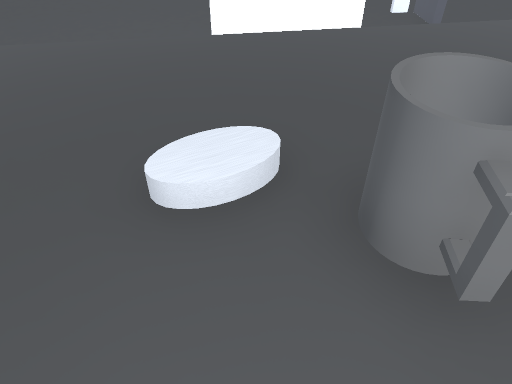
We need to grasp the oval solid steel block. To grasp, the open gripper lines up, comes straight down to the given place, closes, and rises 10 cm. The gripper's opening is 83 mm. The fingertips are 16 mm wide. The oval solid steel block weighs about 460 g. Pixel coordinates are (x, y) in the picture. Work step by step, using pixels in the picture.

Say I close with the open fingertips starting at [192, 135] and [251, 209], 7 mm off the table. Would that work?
Way in: clear.
The fingers overlap it by 12 mm from their tips.
Width at the pads: 47 mm
Once gripped, the pads press on it head-on.
Weight: about 460 g
Center of mass: [216, 164], 1 mm horizontally from the middle of where it's gripped
The pads can hold that.
Answer: Yes.
